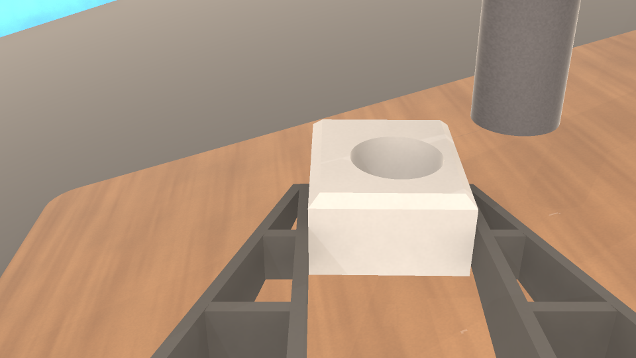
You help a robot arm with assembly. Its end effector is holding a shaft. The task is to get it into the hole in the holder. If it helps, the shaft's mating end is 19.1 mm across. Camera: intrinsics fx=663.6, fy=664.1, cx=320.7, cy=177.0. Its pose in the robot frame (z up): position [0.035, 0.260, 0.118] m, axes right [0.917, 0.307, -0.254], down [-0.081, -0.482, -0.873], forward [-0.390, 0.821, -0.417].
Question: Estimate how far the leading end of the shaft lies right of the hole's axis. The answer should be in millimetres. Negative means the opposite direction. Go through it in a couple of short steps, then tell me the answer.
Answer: Tip at (514, 118), hole at (396, 156)
Gap along the axis ≈ 6.1 mm
Pushed straight in, it lands at (510, 143)
Its miss has a component of 111.7 px right
Scale that way ≈ 4.6 px/mm
Offset = 111.7 / 4.6 = 24.3 mm
=> 24.3

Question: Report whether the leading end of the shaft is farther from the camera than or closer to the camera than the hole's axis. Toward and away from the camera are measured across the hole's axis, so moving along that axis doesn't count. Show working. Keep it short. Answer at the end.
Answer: Tip at (514, 118), hole at (396, 156)
Gap along the axis ≈ 6.1 mm
Pushed straight in, it lands at (510, 143)
Its miss has a component of 24.5 px farther from the camera
Scale that way ≈ 1.99 px/mm
Offset = 24.5 / 1.99 = 12.3 mm
=> farther

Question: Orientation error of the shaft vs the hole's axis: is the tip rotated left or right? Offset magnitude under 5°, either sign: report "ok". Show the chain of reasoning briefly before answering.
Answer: Tip at (514, 118)
20 mm back along its center line: (526, 29)
If it were straight, that would be at (528, 29)
The difference has a component of 1.5 px left
At about 5.01 px/mm, that's 1.5 / 5.01 = 0.3 mm
Its tail end leans asin(0.3 / 20) = 1° that way, so its tip points right
=> ok

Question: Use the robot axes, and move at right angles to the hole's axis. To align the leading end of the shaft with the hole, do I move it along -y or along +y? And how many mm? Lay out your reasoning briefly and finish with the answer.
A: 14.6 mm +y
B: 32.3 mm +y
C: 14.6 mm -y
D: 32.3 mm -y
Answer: Move right ≈ -24.3 mm, along [0.96, 0.09, -0.26]
Move farther from the camera ≈ -12.4 mm, along [-0.09, 1.00, 0.00]
y: -24.3 × 0.09 + -12.4 × 1.0 = -14.6 mm
=> C

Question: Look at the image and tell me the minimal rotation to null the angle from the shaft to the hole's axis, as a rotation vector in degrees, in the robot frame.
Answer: [1, 1, 0]

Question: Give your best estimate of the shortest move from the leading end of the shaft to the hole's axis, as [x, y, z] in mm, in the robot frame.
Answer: [-22.2, -14.5, 6.3]

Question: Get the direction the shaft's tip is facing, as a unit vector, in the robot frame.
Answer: [-0.24, -0.03, -0.97]
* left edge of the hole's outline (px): (350, 152)
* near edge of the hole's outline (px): (390, 178)
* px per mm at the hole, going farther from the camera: 2.1
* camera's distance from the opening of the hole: 14.5 cm
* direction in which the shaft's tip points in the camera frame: [0.01, 0.88, 0.47]
